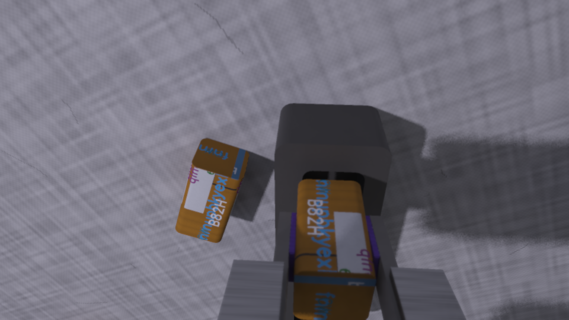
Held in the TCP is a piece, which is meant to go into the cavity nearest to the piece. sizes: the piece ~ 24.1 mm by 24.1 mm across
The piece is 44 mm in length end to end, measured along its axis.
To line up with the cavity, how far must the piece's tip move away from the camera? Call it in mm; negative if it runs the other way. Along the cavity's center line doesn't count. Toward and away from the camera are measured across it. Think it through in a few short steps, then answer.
Tip at x=327, y=203, cavity at x=331, y=195
Gap along the axis ≈ 6.7 mm
Pushed straight in, it lands at x=327, y=193
Its miss has a component of 3.0 px toward the camera
Scale that way ≈ 1.85 px/mm
Offset = 3.0 / 1.85 = 1.6 mm
Answer: +1.6

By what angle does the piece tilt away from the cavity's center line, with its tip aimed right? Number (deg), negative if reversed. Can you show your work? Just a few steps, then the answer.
Tip at x=327, y=203
30 mm back along its center line: x=330, y=262
If it were straight, that would be at x=330, y=263
The difference has a component of 0.2 px right
At about 3.0 px/mm, that's 0.2 / 3.0 = 0.1 mm
Its tail end leans asin(0.1 / 30) = 0° that way
Answer: 0

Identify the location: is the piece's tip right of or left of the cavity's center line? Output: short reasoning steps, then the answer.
Tip at x=327, y=203, cavity at x=331, y=195
Gap along the axis ≈ 6.7 mm
Pushed straight in, it lands at x=327, y=193
Its miss has a component of 4.5 px left
Scale that way ≈ 2.43 px/mm
Offset = 4.5 / 2.43 = 1.9 mm
Answer: Left
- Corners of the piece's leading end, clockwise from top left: x=298, y=178, x=361, y=181, x=354, y=226, x=296, y=224
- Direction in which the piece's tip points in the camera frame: [0.06, -0.57, 0.82]
